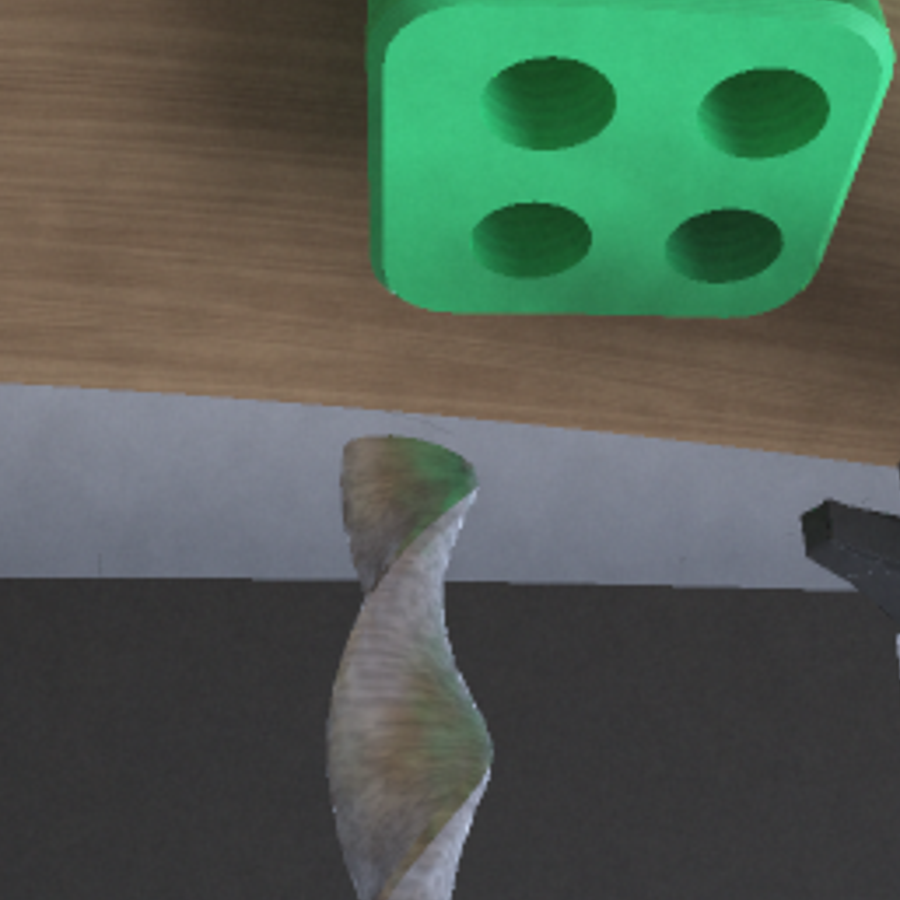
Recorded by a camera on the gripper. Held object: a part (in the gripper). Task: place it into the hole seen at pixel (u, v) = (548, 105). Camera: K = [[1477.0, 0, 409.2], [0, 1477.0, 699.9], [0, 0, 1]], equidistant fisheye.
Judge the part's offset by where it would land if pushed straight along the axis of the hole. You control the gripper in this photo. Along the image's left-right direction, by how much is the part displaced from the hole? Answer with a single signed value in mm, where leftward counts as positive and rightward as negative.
+15.2 mm
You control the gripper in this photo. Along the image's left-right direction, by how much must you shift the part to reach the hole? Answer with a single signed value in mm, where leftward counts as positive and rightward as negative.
-15.2 mm
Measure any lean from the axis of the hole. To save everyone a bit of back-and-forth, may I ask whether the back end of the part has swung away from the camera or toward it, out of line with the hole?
Toward
